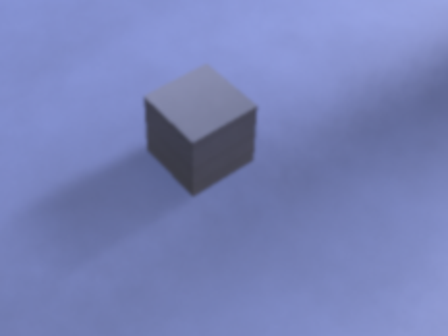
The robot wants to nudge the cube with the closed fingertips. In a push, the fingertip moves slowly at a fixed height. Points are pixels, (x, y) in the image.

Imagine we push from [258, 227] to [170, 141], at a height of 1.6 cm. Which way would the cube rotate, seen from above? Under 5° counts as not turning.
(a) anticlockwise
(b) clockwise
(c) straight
b
